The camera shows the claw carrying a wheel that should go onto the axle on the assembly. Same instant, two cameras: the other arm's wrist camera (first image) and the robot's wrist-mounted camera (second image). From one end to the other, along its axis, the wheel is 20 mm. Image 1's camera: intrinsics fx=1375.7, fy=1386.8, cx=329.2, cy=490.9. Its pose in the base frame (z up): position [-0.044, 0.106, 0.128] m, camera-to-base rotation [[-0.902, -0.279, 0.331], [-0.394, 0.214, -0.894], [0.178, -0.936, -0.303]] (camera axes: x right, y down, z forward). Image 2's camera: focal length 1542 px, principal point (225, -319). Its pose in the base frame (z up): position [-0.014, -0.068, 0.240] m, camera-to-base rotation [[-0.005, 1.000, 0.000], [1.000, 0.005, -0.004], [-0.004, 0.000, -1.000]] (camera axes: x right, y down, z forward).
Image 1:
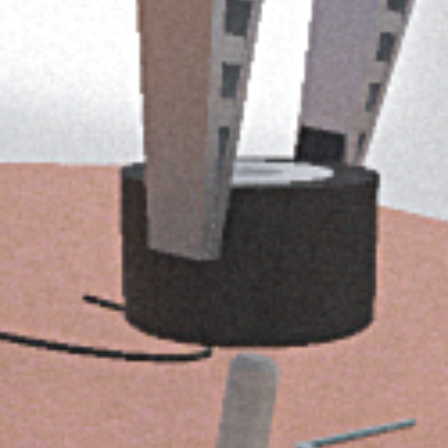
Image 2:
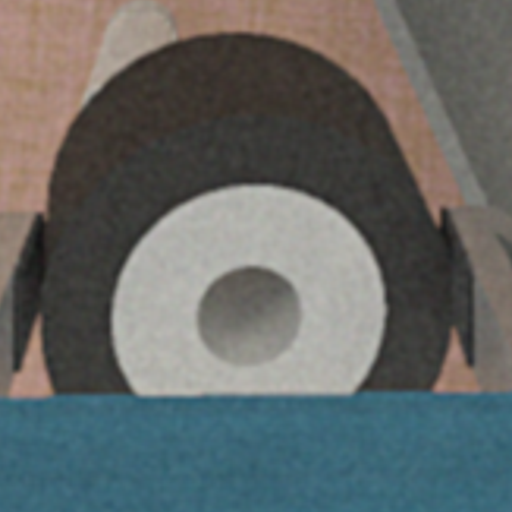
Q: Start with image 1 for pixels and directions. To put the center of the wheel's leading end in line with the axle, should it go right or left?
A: right

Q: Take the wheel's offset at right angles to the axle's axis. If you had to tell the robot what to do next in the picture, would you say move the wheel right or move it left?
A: I'd say move it right.

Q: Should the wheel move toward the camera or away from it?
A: away

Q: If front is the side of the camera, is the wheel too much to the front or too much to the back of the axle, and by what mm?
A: Too much to the front, 14 mm.

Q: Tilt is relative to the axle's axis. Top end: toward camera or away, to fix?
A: away

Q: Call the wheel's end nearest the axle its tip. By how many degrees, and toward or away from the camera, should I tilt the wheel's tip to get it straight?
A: 2 degrees, toward the camera.
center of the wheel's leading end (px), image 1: (249, 319)
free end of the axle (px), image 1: (256, 356)
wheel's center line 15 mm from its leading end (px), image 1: (249, 211)
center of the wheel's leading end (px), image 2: (227, 203)
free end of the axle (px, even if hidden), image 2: (98, 215)
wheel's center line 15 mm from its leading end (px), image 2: (243, 283)
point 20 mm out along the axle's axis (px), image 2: (78, 292)
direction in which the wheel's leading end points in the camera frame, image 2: [-0.09, -0.13, 0.99]
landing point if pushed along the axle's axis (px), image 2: (227, 176)
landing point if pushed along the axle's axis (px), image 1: (240, 376)

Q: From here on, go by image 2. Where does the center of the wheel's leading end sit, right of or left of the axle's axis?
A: right
